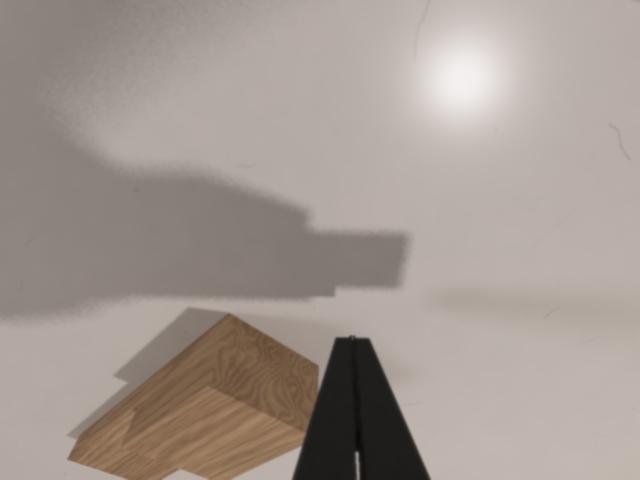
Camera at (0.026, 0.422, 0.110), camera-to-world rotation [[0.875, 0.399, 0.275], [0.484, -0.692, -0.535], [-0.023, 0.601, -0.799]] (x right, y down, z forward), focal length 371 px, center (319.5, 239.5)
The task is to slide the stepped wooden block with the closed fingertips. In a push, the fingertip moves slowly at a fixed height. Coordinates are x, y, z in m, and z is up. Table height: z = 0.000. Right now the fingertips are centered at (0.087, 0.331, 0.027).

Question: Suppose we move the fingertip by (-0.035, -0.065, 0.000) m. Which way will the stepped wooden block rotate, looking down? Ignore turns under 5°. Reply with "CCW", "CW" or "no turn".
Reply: CCW
